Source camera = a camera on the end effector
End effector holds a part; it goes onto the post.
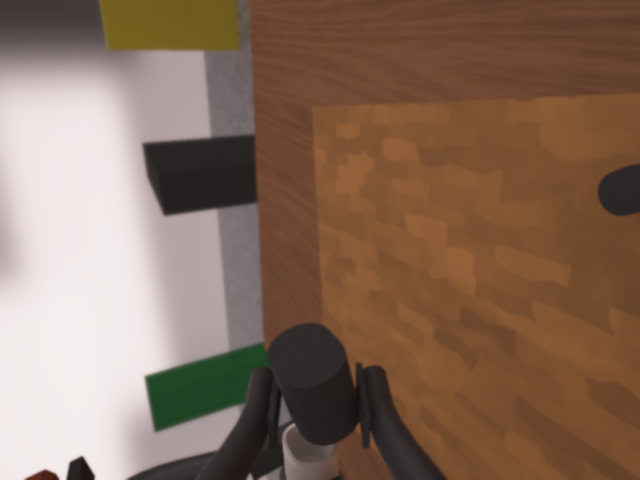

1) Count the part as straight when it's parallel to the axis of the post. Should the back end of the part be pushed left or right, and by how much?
Right, 10°
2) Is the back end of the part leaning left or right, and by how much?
Left, 10°
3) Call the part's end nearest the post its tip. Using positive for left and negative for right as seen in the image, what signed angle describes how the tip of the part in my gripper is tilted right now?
-10°
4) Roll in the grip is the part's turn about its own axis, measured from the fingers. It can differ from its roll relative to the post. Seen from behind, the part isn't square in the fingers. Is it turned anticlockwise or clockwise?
anticlockwise
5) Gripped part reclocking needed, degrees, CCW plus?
-29°
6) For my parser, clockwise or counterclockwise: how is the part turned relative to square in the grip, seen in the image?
counterclockwise
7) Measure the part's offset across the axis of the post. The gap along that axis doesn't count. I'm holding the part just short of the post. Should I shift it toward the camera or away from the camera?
I should shift it away from the camera.
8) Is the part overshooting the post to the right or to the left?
right
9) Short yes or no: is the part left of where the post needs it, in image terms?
No
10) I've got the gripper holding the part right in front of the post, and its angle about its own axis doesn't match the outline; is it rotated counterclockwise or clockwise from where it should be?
It's rotated 5° counterclockwise from where it should be.
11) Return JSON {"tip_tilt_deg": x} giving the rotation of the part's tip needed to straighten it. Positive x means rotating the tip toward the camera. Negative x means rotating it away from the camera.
{"tip_tilt_deg": 15}
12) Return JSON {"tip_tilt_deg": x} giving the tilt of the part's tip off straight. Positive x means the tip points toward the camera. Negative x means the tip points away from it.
{"tip_tilt_deg": -15}
